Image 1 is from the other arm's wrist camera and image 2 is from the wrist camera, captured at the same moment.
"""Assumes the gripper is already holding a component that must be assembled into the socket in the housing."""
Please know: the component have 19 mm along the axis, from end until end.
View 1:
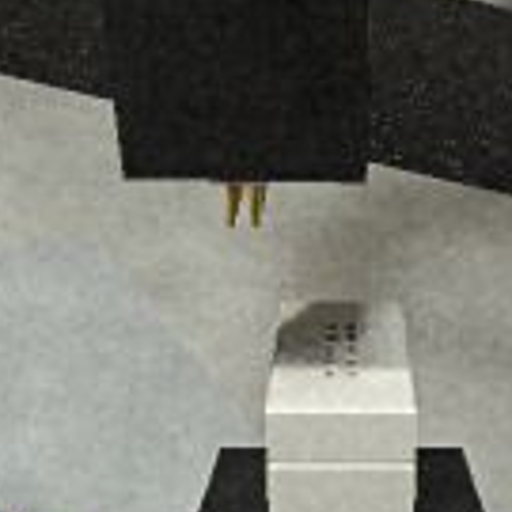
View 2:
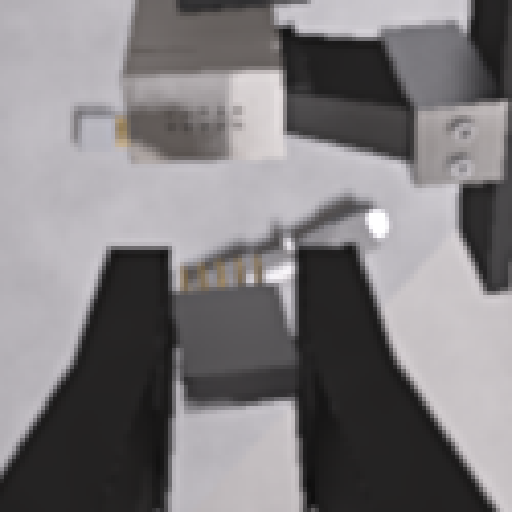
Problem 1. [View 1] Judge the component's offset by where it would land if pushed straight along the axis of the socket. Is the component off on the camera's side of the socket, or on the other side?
the camera's side
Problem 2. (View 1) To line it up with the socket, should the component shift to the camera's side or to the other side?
the other side
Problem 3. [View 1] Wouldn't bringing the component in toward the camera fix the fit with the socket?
No
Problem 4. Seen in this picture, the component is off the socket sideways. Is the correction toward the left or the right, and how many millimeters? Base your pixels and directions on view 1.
Toward the right, 10.3 mm
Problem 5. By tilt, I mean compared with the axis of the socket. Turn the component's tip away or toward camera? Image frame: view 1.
toward
